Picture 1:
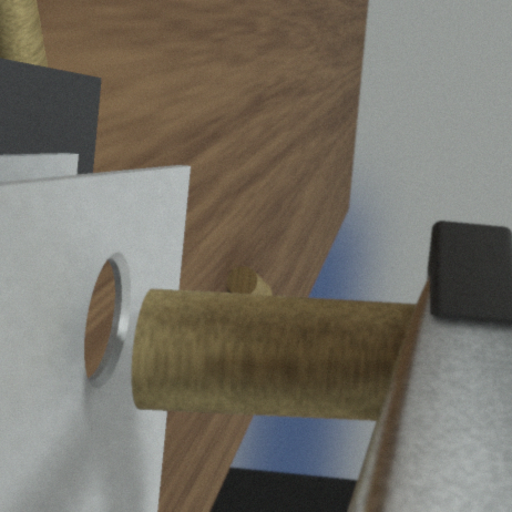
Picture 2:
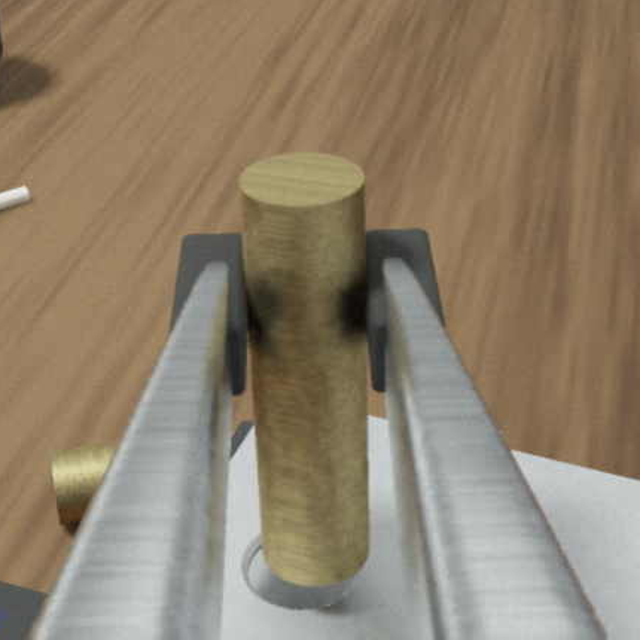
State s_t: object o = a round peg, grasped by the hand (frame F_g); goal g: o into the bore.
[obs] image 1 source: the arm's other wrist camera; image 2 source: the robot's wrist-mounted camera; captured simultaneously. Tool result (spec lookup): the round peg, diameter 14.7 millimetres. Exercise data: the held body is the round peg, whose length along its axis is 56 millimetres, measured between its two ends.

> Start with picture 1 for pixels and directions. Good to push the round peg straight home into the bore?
Not yet. Tilt the round peg's back end 3 deg down in the image and 3 deg closer to the camera, pivoting on its leading end. Move the round peg 3.0 mm up in the image and 0.5 mm farther from the camera. Then push it straight in.
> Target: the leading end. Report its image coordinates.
x=146, y=348
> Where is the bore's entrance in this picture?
x=109, y=319
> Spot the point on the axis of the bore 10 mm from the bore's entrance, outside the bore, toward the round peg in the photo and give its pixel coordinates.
x=190, y=328
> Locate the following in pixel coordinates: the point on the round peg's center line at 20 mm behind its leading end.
x=310, y=357
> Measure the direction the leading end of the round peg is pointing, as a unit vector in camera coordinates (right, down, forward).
[-0.99, -0.07, -0.08]
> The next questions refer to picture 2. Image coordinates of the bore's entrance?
x=301, y=564
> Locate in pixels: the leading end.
x=315, y=548
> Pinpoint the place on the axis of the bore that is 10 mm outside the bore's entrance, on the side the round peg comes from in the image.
x=299, y=510
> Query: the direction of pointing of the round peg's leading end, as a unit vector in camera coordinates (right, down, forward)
[0.05, 0.89, 0.45]
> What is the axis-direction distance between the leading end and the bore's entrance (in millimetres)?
5.2
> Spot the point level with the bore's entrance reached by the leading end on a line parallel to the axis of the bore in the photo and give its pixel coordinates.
x=316, y=575
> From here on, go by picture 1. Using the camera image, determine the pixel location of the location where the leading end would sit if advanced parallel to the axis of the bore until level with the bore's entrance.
x=103, y=344
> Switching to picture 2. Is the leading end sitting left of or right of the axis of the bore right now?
Right
